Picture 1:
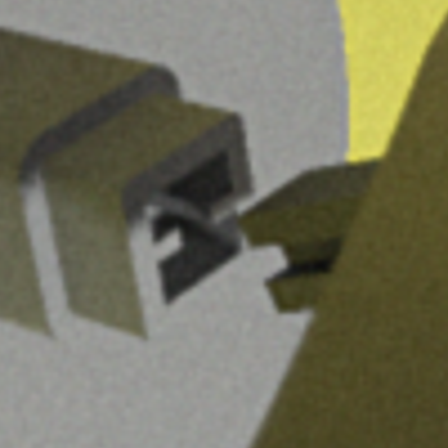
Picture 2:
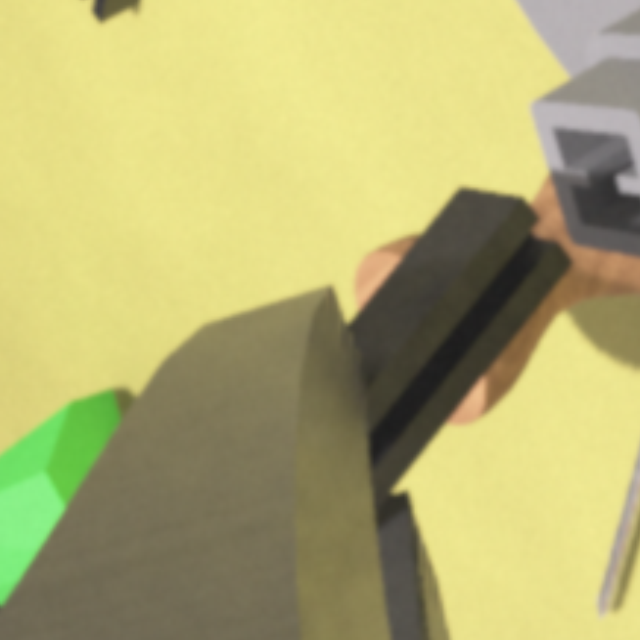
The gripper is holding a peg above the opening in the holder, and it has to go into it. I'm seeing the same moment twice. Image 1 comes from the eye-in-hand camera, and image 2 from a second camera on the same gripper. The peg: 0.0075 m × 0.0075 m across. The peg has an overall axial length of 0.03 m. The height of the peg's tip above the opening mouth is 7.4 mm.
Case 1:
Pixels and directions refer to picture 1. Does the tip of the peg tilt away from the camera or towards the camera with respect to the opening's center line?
away
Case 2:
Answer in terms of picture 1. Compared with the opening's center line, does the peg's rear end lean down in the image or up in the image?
up
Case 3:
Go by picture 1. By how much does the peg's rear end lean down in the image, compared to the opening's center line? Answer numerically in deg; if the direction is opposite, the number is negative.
-16.2
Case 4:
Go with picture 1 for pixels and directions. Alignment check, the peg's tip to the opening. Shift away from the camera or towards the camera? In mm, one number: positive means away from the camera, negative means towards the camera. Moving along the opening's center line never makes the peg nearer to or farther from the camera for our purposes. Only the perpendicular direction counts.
-1.2
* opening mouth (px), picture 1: (195, 227)
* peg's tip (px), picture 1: (289, 242)
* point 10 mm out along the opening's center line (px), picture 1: (305, 258)
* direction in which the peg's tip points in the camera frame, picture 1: [-0.66, 0.11, 0.74]
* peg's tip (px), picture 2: (517, 222)
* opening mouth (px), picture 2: (603, 181)
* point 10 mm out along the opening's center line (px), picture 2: (504, 242)
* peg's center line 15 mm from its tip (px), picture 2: (397, 372)
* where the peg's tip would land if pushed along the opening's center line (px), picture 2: (589, 178)
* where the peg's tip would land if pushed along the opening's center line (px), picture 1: (209, 219)
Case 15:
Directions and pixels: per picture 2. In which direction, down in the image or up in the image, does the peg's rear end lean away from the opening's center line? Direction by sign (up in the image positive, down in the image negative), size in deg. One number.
-18.8
